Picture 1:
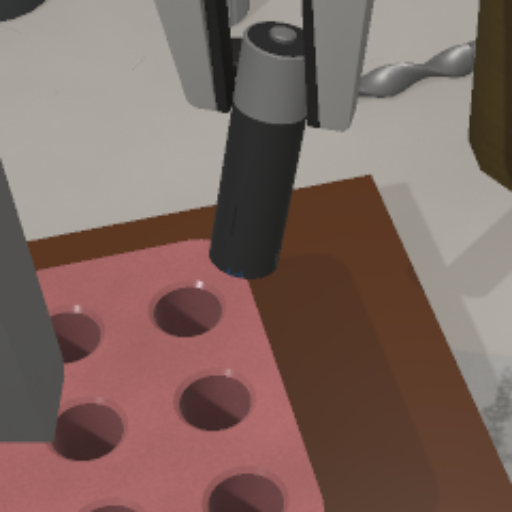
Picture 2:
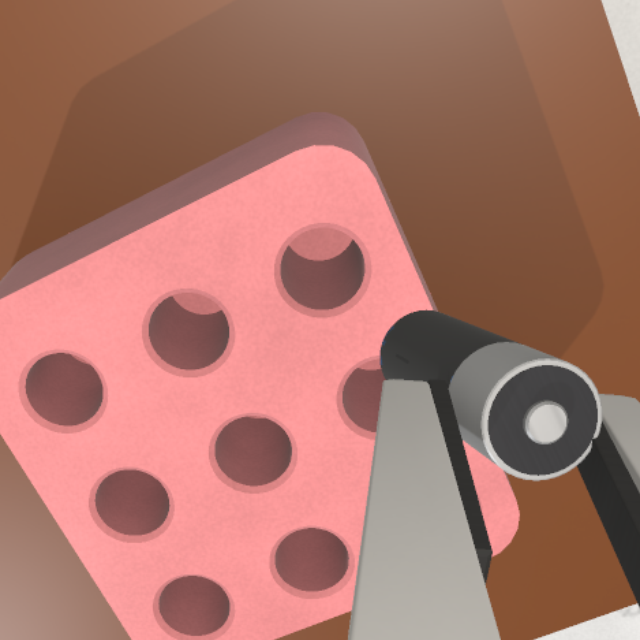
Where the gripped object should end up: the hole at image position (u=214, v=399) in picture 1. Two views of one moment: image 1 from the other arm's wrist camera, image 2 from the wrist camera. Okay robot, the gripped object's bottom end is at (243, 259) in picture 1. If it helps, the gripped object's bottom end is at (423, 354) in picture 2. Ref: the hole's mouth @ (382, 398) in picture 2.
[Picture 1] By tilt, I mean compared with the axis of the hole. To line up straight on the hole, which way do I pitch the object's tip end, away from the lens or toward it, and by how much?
Away from the lens, 9°
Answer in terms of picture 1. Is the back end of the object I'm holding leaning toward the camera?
No.
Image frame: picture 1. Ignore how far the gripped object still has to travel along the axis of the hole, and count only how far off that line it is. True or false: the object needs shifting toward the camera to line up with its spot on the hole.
True
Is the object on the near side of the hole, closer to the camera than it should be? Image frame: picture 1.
No
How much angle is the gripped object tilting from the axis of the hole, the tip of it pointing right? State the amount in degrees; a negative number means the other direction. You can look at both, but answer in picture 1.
-12
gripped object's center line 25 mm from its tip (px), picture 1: (261, 155)
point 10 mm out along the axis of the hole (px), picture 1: (211, 368)
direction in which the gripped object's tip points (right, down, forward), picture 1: [-0.21, 0.75, 0.63]
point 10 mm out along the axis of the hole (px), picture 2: (386, 420)
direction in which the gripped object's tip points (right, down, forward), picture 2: [-0.09, -0.24, 0.97]
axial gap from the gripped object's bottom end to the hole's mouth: 24.5 mm
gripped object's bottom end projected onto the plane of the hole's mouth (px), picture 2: (409, 306)
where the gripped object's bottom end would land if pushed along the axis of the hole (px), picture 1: (250, 338)
